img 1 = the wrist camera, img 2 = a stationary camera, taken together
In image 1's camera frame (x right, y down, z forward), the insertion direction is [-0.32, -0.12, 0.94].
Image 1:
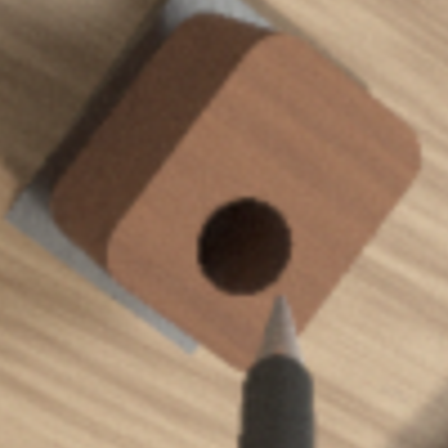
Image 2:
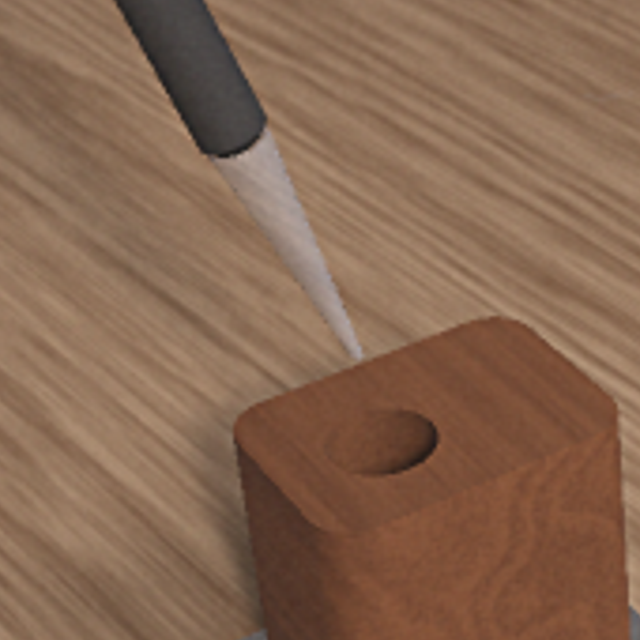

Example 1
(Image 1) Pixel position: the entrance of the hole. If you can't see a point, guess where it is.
(244, 247)
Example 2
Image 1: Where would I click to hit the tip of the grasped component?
(280, 299)
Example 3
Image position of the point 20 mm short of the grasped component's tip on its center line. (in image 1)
(278, 374)
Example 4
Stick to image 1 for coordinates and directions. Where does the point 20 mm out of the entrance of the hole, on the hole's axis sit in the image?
(308, 288)
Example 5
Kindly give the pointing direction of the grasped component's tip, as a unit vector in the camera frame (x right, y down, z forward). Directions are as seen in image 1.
[-0.01, -0.22, 0.98]
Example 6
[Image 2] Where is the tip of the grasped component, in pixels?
(357, 356)
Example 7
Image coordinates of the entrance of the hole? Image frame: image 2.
(381, 441)
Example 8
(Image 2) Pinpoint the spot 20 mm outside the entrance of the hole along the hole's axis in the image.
(358, 250)
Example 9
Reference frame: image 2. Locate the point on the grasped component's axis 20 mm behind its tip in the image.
(252, 167)
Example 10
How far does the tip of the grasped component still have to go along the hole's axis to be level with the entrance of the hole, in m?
0.0112 m
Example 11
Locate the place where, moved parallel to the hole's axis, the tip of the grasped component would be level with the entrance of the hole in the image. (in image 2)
(370, 461)
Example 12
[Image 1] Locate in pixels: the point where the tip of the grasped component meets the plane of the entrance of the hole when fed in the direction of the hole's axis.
(246, 276)
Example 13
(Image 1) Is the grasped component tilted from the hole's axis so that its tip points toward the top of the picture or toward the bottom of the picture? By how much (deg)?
6° up
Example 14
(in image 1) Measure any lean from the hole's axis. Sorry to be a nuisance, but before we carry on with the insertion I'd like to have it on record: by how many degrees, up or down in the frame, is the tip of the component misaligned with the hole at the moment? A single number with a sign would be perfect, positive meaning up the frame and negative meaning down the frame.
+6°
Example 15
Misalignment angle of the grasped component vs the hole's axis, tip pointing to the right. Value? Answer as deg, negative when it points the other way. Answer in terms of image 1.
+18
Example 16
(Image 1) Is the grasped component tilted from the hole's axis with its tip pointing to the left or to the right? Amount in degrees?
18° right
